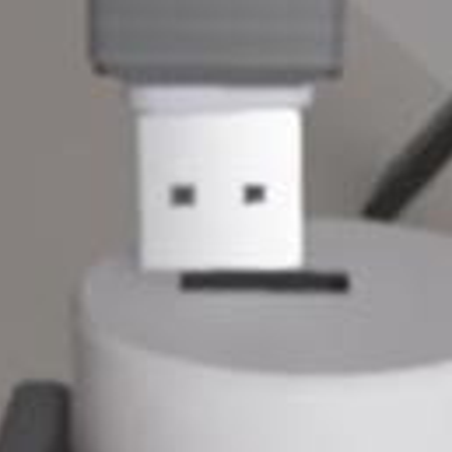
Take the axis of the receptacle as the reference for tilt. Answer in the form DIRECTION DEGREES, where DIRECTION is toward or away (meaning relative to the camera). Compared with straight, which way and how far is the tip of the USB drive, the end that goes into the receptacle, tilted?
toward 9
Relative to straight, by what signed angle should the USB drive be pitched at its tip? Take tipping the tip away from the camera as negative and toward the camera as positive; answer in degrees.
-9°
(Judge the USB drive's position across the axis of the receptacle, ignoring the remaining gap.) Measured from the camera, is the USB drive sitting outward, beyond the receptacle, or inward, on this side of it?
Outward
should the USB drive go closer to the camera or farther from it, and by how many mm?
closer to the camera, 2 mm
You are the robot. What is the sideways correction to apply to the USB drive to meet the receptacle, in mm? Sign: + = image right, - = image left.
+3 mm
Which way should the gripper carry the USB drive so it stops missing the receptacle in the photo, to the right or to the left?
It should carry it to the right.
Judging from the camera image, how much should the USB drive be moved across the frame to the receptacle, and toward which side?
3 mm toward the right
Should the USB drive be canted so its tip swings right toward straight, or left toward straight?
Left
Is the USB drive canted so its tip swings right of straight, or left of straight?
Right
